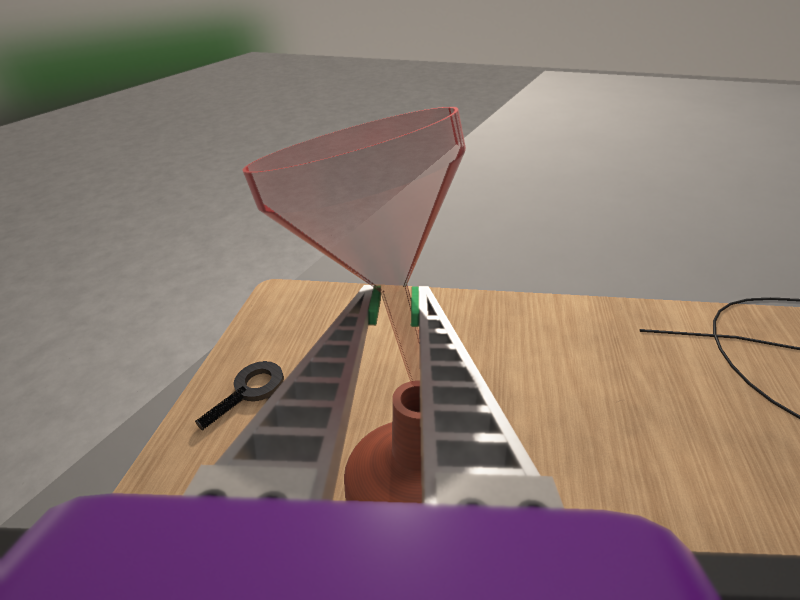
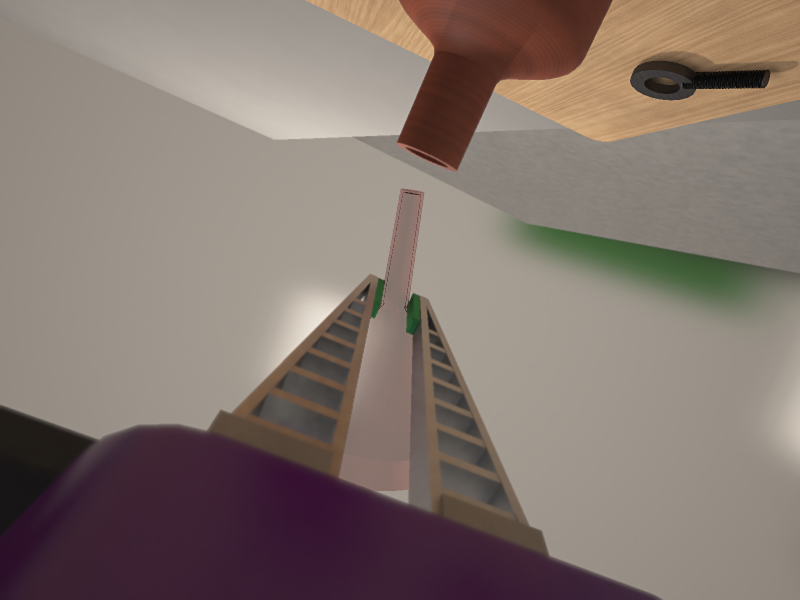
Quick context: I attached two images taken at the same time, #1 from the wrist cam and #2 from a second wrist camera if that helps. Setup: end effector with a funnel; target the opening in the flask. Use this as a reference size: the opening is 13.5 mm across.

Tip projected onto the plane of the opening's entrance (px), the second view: (427, 156)
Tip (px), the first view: (420, 380)
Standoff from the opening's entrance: 10.3 mm
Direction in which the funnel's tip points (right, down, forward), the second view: [0.16, -0.94, -0.29]
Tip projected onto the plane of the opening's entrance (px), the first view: (419, 402)
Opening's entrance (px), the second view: (426, 157)
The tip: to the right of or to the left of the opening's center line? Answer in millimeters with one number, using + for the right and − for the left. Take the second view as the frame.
0.1
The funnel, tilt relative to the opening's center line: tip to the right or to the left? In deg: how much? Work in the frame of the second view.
15 degrees left
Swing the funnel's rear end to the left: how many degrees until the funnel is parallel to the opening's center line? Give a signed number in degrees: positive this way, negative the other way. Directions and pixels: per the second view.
15
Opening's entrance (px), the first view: (419, 398)
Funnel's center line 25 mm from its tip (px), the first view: (402, 316)
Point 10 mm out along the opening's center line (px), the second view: (412, 189)
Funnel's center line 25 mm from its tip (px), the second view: (399, 273)
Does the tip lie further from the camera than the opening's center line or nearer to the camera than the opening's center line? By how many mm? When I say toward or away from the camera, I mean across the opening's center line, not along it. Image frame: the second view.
2.1 mm nearer
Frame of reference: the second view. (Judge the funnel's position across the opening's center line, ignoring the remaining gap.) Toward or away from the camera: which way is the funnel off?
Toward the camera
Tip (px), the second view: (412, 190)
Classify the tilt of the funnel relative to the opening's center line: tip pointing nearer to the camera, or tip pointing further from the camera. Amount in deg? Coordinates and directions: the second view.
6 degrees nearer
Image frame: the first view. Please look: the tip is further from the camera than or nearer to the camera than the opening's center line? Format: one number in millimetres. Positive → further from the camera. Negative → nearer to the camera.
-2.1
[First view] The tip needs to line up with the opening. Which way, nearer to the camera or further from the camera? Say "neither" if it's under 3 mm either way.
neither
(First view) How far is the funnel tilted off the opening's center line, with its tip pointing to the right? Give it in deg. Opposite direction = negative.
16
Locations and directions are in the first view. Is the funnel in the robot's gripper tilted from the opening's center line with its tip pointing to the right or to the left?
Right
